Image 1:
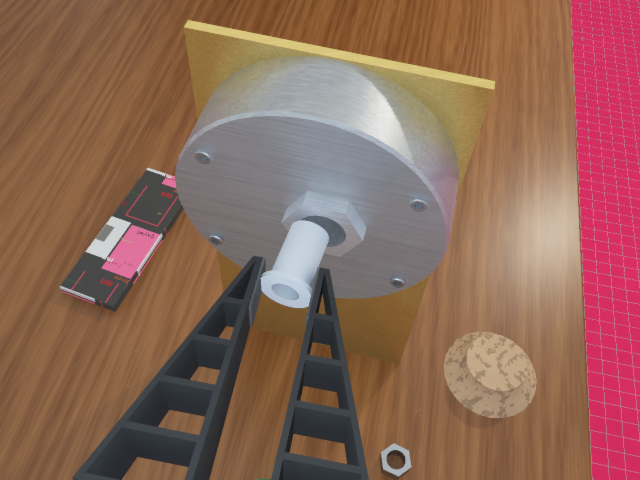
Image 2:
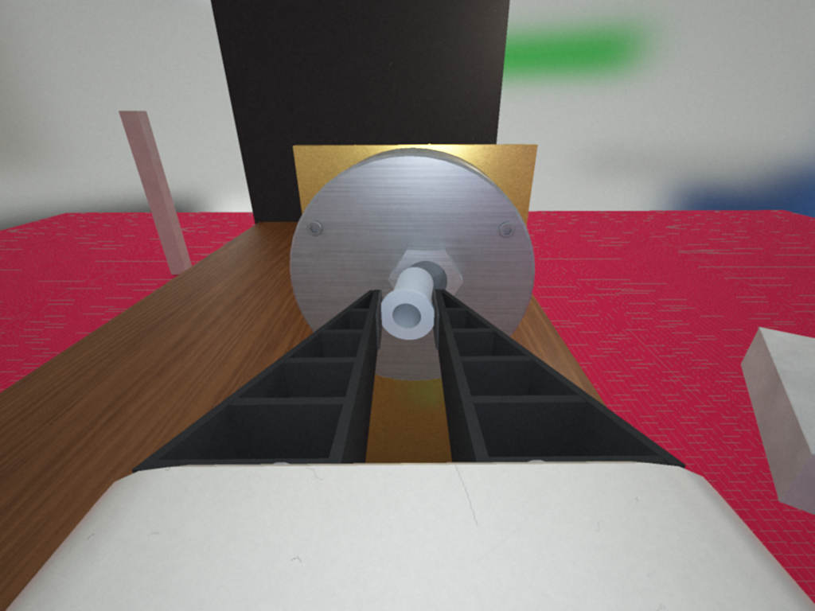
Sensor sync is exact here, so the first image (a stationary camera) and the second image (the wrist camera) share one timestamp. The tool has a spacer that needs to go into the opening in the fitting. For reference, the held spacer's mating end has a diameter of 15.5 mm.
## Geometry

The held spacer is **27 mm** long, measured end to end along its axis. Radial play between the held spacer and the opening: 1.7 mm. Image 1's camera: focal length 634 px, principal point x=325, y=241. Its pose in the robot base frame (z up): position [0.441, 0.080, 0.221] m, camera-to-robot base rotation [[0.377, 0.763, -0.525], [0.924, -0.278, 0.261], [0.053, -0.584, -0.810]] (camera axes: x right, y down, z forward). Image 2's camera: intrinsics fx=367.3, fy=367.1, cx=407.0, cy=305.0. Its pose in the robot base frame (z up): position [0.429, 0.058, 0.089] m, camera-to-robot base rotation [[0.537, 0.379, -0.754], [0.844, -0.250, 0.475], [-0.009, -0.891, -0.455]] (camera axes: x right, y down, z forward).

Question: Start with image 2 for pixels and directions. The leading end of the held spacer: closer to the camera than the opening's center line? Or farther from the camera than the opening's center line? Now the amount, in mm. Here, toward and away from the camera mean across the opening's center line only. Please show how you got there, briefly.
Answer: Image 2: tip at x=415, y=283, opening at x=425, y=281
Image 1: tip at x=309, y=233, opening at x=321, y=231
Let g be the gap along the axis, d the offset away from image 2's camera, and s the offset to the right in image 2
s ≈ -4.3 mm
In image 2 it looks 1.2 mm out along the axis: 0.4 g + 0.92 d + 0.03 s = 1.2
In image 1 it looks 2.0 mm out along the axis: 0.81 g + 0.59 d - 0.04 s = 2.0
Solving: g = 1.8 mm, d = 0.7 mm
So: 0.7 mm farther
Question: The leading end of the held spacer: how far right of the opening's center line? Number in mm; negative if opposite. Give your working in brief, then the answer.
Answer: Tip at x=415, y=283, opening at x=425, y=281
Gap along the axis ≈ 1.8 mm
Pushed straight in, it lands at x=415, y=282
Its miss has a component of 9.8 px left
Scale that way ≈ 2.31 px/mm
Offset = 9.8 / 2.31 = 4.2 mm
So: -4.2
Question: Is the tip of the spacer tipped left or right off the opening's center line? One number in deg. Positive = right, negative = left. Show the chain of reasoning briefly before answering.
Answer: Tip at x=415, y=283
20 mm back along its center line: x=409, y=306
If it were straight, that would be at x=413, y=304
The difference has a component of 3.8 px left
At about 2.61 px/mm, that's 3.8 / 2.61 = 1.5 mm
Its tail end leans asin(1.5 / 20) = 4° that way, so its tip points right
So: 4
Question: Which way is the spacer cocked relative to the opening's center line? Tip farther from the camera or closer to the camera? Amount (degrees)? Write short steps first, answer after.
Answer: If it were straight, the spacer would be seen about 24° from end-on
It's seen about 27° from end-on
Its tail end leans 27 - 24 = 3° farther from the camera, so its tip points closer to the camera
So: 3° closer
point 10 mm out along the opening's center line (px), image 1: x=315, y=252
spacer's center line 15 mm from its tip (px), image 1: x=296, y=264
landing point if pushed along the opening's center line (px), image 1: x=311, y=229
